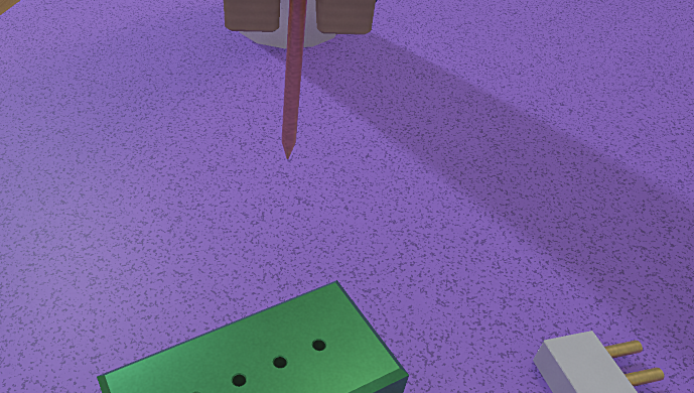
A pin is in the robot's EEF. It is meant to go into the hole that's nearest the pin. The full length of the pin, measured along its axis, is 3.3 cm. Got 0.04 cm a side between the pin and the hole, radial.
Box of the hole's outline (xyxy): [273, 356, 286, 367]
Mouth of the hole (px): (280, 361)
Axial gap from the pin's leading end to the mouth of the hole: 63 mm
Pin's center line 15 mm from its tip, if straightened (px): (290, 76)
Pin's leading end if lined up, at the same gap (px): (287, 152)
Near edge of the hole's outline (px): (280, 367)

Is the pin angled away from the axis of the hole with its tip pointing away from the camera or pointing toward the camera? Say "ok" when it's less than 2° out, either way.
ok

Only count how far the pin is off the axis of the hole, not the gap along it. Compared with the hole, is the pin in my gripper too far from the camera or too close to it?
It's too close to the camera.

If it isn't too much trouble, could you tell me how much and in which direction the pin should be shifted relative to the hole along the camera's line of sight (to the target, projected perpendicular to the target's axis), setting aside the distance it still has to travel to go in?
2 mm away from the camera
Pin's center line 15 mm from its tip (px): (293, 76)
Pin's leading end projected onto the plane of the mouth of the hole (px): (280, 367)

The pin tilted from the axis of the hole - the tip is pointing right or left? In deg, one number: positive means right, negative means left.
-1
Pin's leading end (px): (287, 158)
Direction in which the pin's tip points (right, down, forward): [-0.04, 0.71, 0.70]
